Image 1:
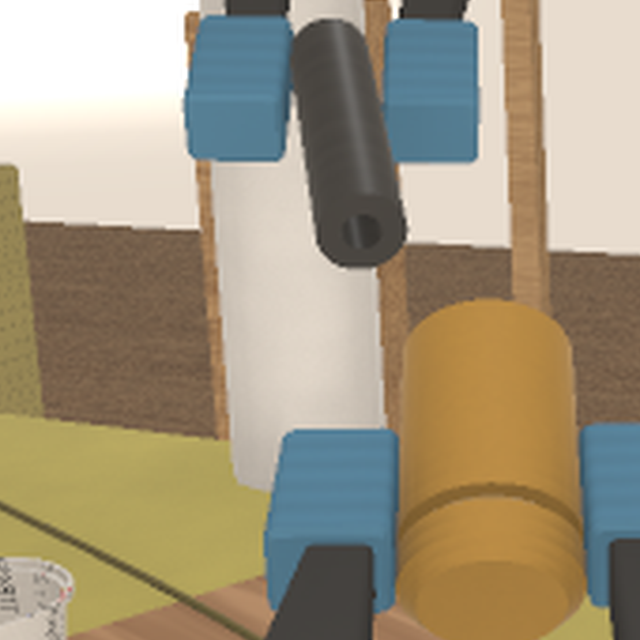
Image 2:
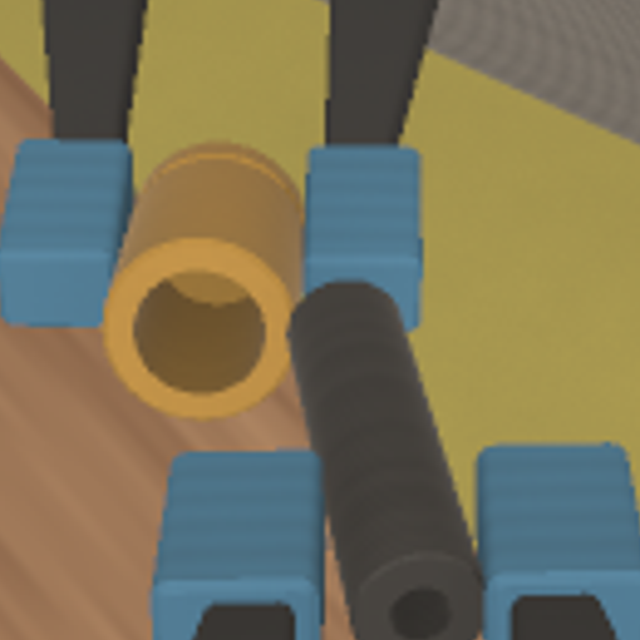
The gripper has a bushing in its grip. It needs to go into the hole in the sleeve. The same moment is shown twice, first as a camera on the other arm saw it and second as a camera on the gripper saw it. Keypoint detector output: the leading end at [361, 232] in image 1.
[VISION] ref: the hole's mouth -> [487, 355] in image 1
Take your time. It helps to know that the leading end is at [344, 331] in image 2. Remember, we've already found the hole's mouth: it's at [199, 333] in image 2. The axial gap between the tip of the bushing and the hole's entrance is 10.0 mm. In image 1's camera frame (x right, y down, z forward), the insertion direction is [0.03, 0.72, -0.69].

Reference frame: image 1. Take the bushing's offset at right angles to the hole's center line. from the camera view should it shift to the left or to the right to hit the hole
to the right
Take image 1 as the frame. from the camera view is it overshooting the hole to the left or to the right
to the left
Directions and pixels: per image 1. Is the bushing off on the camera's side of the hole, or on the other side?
the camera's side
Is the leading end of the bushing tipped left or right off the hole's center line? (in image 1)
right
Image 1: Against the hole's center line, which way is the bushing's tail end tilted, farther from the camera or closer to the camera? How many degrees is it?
farther, 8°
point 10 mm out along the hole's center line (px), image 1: [486, 268]
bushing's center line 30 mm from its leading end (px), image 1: [329, 53]
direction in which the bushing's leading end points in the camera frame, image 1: [0.18, 0.61, -0.77]
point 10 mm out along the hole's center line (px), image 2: [188, 390]
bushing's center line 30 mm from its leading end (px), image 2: [420, 611]
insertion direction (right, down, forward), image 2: [-0.03, -0.37, 0.93]
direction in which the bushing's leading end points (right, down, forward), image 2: [-0.18, -0.49, 0.85]
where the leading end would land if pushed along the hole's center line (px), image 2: [346, 276]
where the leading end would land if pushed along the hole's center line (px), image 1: [357, 320]
